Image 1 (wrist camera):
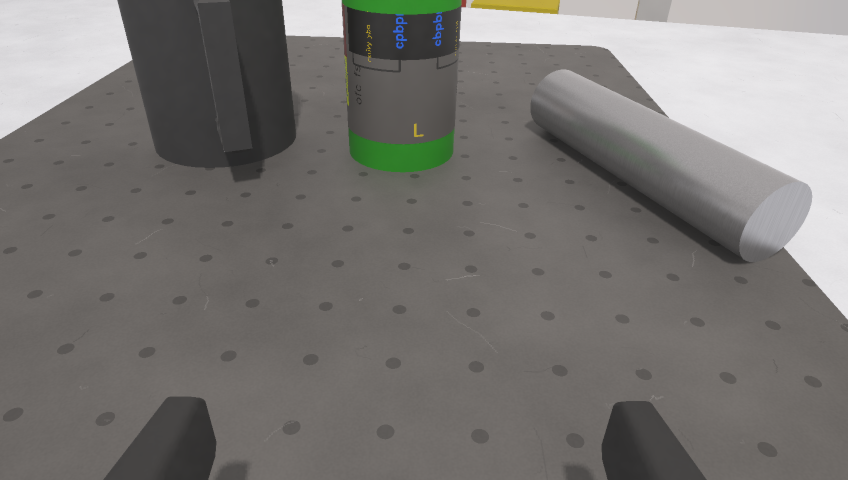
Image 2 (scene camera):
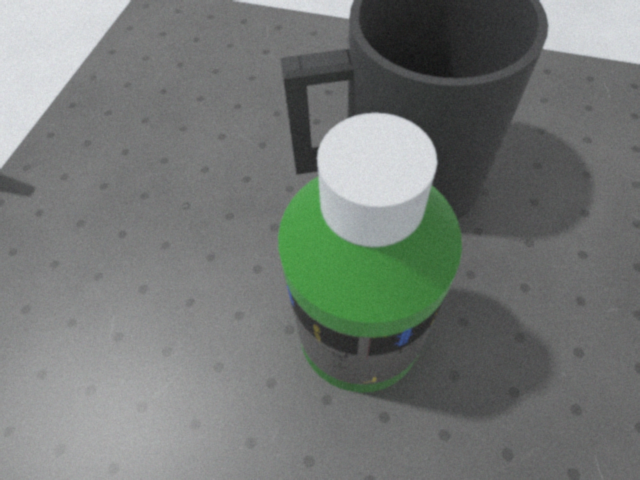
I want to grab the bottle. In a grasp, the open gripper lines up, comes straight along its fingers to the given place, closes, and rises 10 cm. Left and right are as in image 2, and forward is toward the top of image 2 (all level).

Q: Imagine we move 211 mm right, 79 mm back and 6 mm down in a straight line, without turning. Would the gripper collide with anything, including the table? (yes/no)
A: yes
